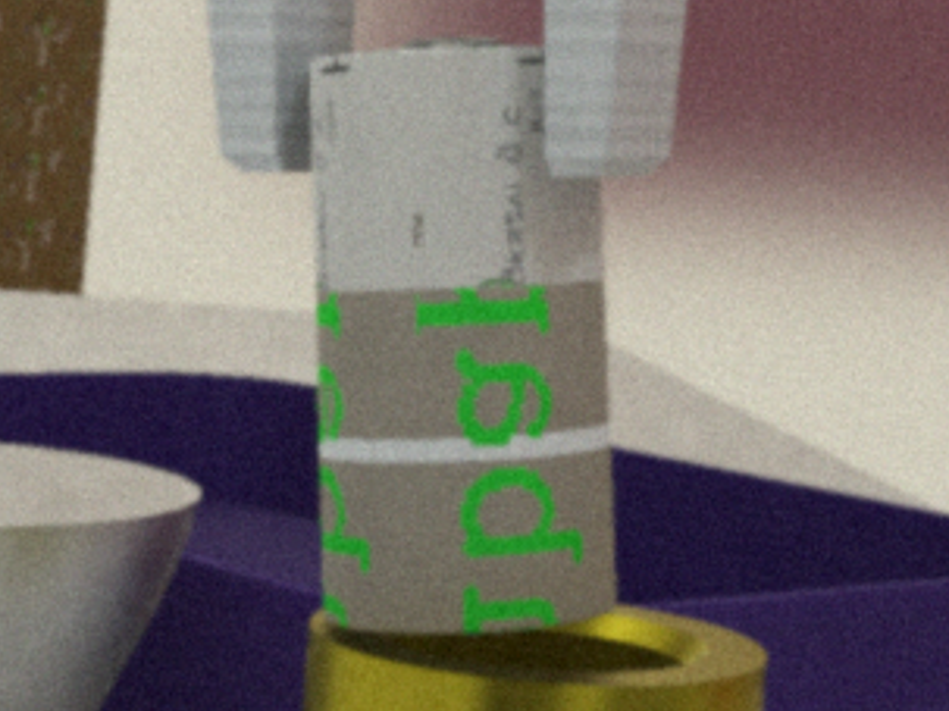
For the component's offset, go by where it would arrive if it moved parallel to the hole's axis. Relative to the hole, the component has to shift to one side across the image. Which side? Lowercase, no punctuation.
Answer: right
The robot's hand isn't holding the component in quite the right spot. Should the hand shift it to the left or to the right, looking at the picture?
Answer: It should shift it to the right.
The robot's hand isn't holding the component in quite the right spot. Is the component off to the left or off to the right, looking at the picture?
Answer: It's off to the left.
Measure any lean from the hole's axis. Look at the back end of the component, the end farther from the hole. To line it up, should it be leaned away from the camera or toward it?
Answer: Toward it
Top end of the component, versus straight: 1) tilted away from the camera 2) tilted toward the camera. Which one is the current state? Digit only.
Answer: 1
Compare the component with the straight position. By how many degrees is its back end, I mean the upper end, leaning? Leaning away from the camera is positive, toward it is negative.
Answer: +1.9°
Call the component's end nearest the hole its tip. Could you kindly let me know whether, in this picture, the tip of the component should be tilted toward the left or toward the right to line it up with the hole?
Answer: The tip should be tilted toward the left.
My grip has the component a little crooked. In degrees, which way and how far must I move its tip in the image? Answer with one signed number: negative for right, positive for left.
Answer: 6.4°
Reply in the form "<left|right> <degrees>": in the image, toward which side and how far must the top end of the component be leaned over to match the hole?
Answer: right 6.4
